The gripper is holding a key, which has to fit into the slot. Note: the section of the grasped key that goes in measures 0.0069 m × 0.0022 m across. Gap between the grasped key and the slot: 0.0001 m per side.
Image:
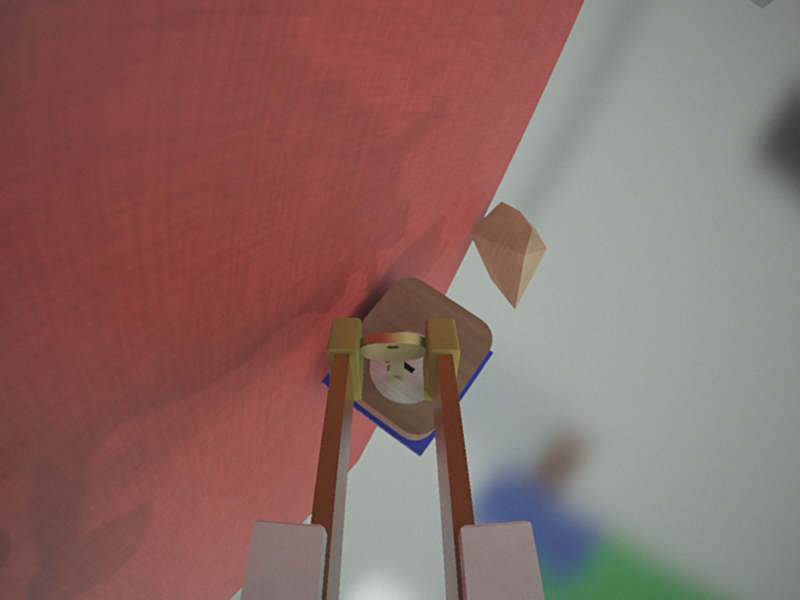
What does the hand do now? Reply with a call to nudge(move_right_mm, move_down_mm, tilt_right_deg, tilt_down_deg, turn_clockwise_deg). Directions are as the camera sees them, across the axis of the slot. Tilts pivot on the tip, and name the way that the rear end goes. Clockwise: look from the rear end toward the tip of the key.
nudge(4.7, -3.6, 0, 0, 36)

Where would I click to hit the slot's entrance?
(406, 366)

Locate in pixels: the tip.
(394, 373)

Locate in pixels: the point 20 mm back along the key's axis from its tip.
(394, 360)

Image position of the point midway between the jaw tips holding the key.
(393, 344)

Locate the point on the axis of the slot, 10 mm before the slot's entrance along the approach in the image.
(406, 360)

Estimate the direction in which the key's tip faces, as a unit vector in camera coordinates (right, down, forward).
[0.01, 0.39, 0.92]

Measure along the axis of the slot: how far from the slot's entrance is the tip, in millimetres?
Can't tell exactly from nearly end-on: about 0 to 15 mm. A look from the side would help.

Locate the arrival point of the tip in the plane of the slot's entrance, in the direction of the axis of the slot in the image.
(395, 375)
